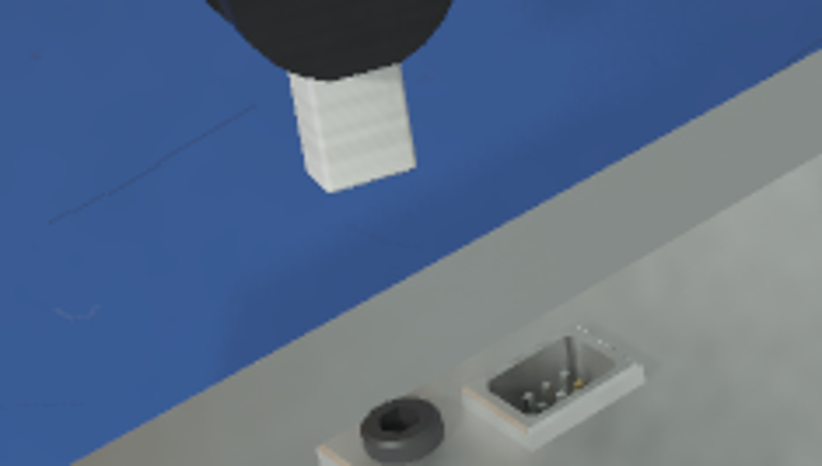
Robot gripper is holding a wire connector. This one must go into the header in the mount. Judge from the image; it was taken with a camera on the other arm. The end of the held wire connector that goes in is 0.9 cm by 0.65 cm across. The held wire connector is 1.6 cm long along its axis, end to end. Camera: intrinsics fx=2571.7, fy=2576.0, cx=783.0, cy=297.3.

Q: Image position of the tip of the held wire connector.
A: (362, 170)
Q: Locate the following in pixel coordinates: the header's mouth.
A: (550, 375)
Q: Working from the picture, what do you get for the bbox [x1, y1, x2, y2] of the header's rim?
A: [480, 333, 620, 418]
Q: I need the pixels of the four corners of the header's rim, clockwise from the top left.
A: (480, 385), (569, 333), (620, 364), (531, 418)
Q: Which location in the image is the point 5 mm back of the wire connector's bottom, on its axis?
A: (353, 121)
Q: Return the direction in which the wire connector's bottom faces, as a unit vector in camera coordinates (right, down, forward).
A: [0.08, 0.88, 0.46]
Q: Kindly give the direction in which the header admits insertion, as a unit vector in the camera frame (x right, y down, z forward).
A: [0.12, 0.81, 0.57]
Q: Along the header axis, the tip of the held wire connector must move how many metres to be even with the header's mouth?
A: 0.0046 m
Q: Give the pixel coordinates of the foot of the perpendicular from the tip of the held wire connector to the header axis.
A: (541, 331)
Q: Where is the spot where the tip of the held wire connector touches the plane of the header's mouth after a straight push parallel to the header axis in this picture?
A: (372, 211)
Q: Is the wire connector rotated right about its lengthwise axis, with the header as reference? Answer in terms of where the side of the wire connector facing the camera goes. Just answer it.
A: No
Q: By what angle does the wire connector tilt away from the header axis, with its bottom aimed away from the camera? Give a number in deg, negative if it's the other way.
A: -6.7
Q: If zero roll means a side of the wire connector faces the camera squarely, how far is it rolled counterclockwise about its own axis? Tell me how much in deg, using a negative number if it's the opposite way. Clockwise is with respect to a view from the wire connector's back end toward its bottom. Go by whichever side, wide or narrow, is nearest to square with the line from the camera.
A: 16.3
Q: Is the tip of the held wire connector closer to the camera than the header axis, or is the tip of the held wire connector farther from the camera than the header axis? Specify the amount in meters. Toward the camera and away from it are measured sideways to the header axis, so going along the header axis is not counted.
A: 0.0327 m farther
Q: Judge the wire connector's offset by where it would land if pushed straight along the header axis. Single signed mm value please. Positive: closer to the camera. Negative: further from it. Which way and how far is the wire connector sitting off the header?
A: -32.7
